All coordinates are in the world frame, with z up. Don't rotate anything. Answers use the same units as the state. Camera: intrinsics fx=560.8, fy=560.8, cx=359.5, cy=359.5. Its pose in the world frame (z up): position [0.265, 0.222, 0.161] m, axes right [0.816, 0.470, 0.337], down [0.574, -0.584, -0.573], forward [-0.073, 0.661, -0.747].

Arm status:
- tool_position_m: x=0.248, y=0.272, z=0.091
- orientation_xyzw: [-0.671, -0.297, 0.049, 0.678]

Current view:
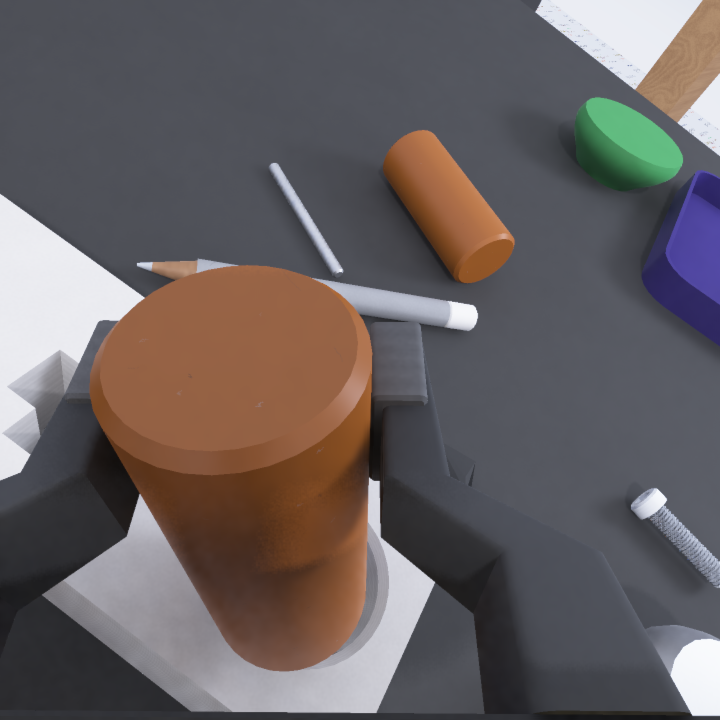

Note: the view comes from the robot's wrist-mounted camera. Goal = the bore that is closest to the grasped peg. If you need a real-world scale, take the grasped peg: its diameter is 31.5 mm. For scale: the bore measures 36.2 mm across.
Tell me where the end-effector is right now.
x=0.248, y=0.272, z=0.091
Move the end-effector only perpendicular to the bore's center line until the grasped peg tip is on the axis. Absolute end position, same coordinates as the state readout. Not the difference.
x=0.249, y=0.281, z=0.091
